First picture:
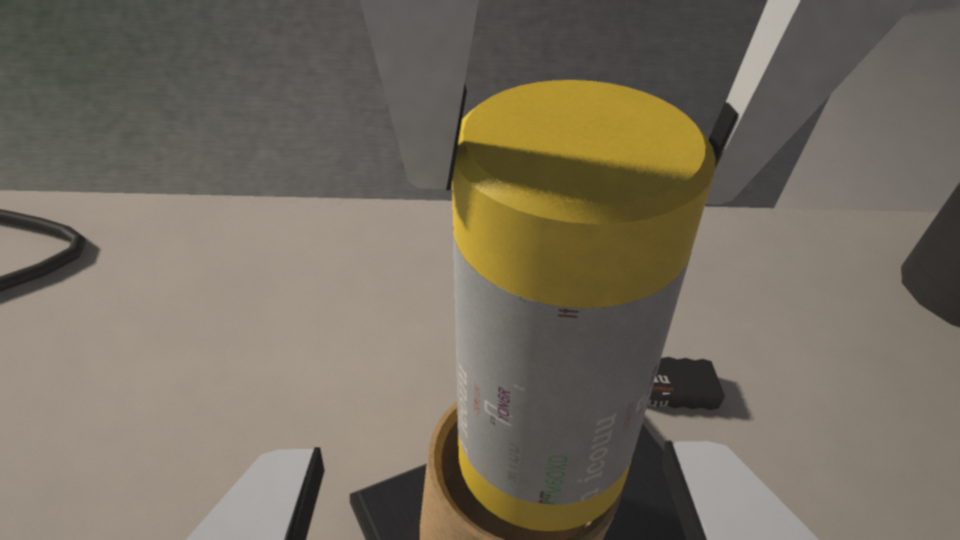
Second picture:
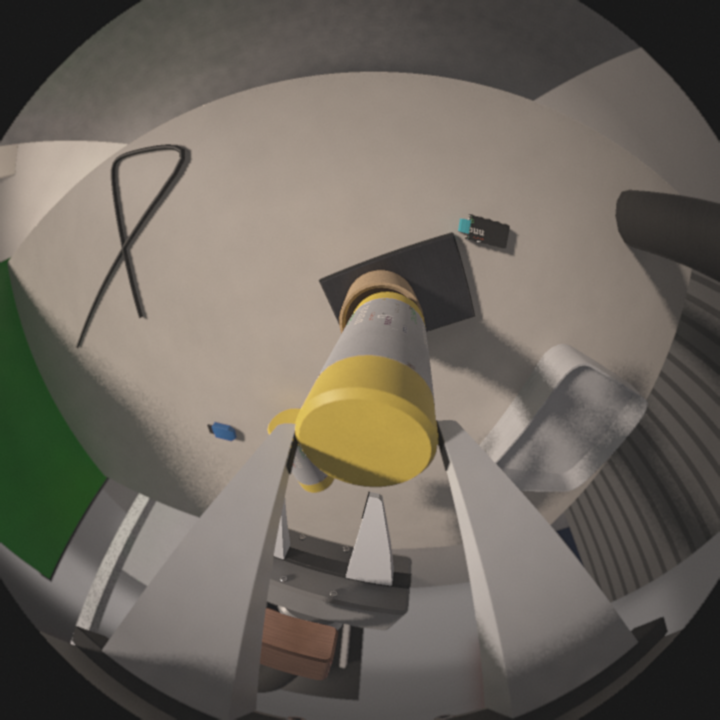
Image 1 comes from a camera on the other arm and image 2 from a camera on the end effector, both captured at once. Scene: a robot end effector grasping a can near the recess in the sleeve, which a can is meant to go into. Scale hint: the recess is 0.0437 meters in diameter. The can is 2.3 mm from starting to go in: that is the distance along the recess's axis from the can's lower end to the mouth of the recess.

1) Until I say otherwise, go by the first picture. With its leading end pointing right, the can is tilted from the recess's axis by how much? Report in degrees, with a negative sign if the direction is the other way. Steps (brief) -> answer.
Leading end at (542, 455)
50 mm back along its center line: (559, 319)
If it were straight, that would be at (584, 317)
The difference has a component of 24.1 px left
At about 4.91 px/mm, that's 24.1 / 4.91 = 4.9 mm
Its rear end leans asin(4.9 / 50) = 6° that way, so its leading end points right
Answer: 6

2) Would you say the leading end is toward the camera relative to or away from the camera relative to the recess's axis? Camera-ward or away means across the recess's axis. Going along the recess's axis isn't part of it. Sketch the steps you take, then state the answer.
The first picture: leading end at (542, 455), recess at (526, 459)
The second picture: leading end at (388, 326), recess at (381, 324)
Let g be the gap along the axis, d the offset away from the first picture's camera, and s the offset to the right in the first picture
s ≈ 3.6 mm
In the first picture it looks 2.2 mm out along the axis: 0.57 g + 0.82 d - 0.01 s = 2.2
In the second picture it looks 1.5 mm out along the axis: 0.37 g - 0.81 d + 0.44 s = 1.5
Solving: g = 2.3 mm, d = 1.1 mm
Answer: Away

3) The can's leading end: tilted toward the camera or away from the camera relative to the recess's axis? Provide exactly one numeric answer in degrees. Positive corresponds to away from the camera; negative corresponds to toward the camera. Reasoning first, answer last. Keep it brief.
If it were straight, the can would be seen about 36° from end-on
It's seen about 33° from end-on
Its rear end leans 36 - 33 = 3° toward the camera, so its leading end points away from the camera
Answer: 3
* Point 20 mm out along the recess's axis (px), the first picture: (539, 412)
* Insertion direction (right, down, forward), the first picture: [-0.11, 0.74, 0.66]
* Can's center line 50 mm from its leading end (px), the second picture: (379, 372)
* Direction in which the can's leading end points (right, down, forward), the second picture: [0.17, -0.49, 0.85]
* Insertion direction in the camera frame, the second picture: [0.06, -0.50, 0.87]
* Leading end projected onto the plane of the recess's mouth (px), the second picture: (388, 325)
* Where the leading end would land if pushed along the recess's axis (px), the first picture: (540, 460)

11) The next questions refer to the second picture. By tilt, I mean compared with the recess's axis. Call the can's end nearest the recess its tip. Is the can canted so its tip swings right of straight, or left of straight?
Right

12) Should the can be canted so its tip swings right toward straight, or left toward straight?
Left
